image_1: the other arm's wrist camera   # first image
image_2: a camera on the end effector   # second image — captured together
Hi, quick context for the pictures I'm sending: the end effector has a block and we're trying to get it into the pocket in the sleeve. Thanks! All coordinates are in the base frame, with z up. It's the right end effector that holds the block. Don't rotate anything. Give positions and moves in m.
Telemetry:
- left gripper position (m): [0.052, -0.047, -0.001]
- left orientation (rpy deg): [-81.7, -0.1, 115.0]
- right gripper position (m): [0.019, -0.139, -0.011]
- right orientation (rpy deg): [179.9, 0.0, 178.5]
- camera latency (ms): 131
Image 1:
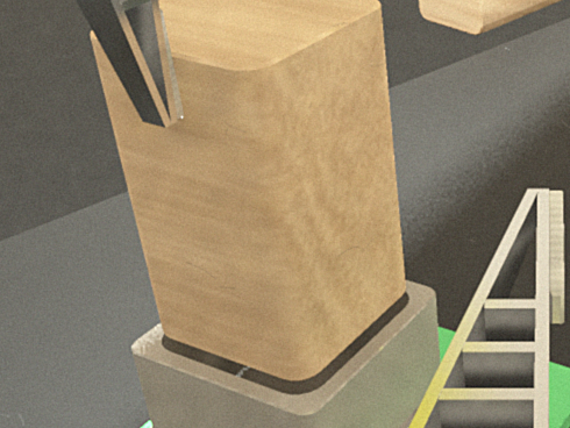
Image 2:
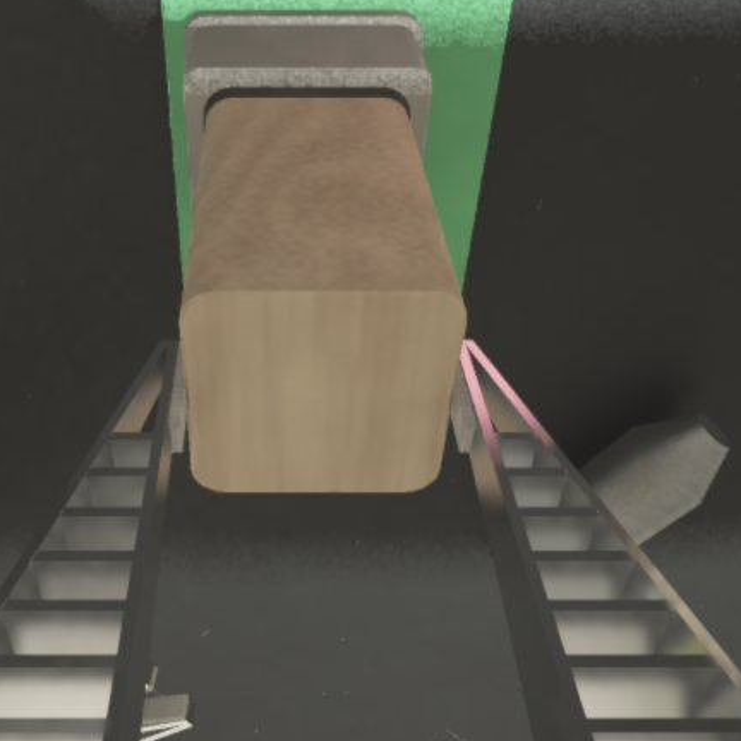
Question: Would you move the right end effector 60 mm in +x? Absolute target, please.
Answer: [0.079, -0.139, -0.011]
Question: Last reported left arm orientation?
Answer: [-81.7, -0.1, 115.0]
